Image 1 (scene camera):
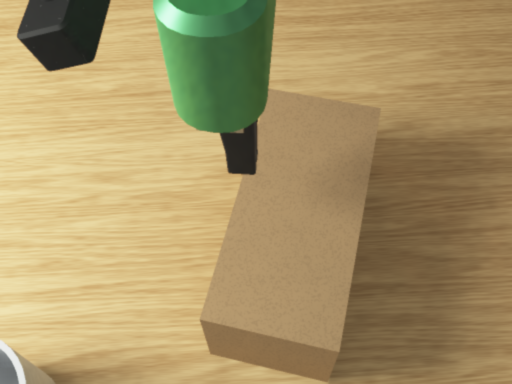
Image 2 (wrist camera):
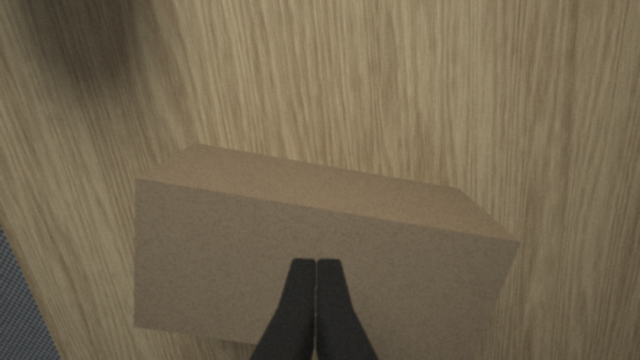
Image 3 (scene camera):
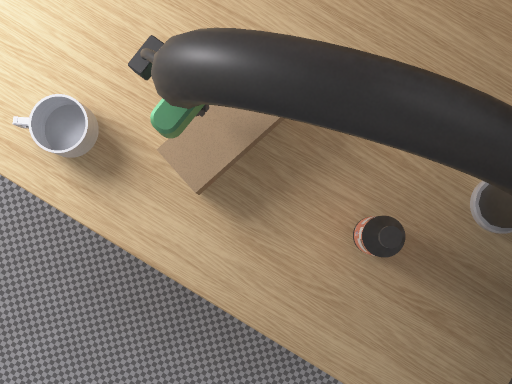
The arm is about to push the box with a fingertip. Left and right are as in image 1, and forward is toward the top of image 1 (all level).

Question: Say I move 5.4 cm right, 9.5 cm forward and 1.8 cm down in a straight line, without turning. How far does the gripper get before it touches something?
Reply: All the way
